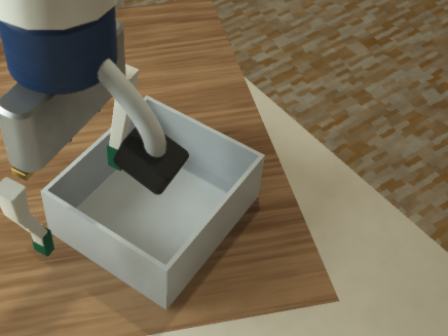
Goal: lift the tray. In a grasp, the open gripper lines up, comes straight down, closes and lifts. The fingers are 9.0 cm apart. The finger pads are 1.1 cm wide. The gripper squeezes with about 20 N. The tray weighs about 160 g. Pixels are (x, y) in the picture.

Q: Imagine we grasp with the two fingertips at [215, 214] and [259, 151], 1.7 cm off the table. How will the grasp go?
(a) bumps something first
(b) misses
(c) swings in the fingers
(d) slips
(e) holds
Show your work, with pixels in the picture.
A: Way in: clear.
The fingers overlap it by 4.2 cm from their tips.
Width at the pads: 0.4 cm
Once gripped, the pads press on it head-on.
Weight: about 160 g
Center of mass: [155, 199], 8.6 cm horizontally from the middle of where it's gripped
The pads can hold that.
Answer: e
